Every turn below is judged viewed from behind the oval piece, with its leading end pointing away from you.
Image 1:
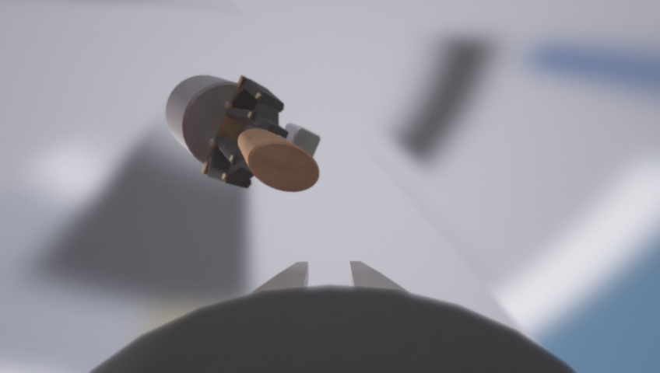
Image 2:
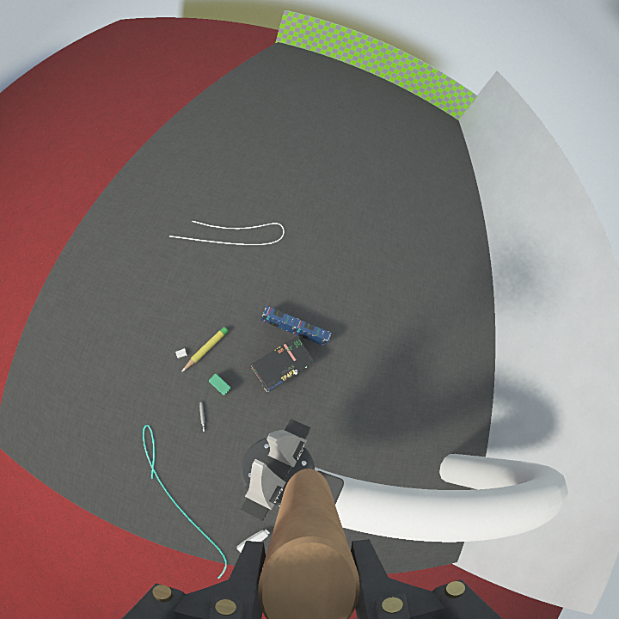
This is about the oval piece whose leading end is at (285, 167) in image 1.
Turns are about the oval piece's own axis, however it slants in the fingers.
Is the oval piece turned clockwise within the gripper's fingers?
yes

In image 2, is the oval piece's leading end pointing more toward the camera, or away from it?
away

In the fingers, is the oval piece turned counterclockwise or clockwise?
clockwise
